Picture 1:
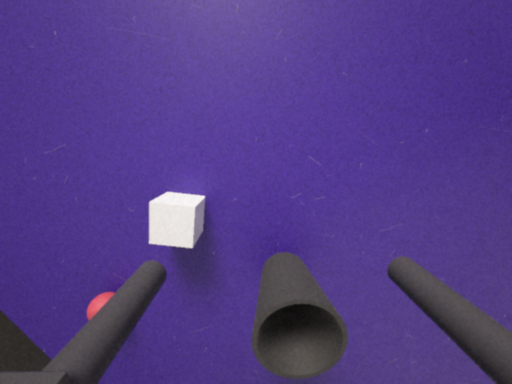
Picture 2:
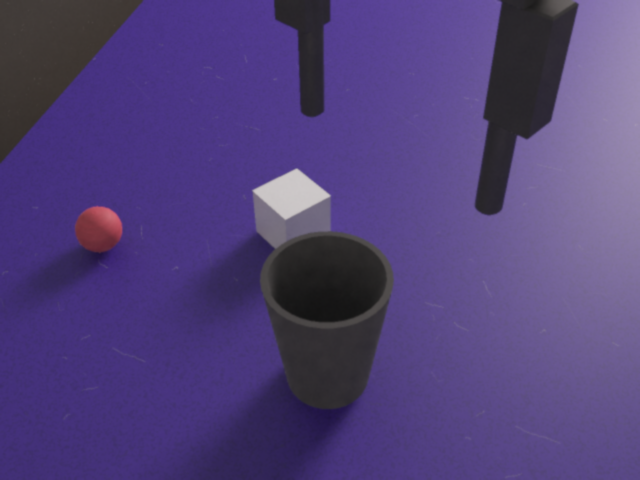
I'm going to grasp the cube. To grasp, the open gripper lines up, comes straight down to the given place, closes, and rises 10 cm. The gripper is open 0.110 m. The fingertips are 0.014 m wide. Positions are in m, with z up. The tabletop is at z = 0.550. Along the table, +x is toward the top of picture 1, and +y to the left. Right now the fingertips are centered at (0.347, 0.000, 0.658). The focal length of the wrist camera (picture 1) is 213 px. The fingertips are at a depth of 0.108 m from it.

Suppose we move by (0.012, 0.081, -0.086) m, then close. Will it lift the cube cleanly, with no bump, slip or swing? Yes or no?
Yes

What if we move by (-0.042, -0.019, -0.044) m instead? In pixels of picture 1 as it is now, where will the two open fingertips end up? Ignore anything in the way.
(221, 287) and (368, 285)

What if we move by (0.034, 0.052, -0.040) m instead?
(108, 189) and (275, 186)
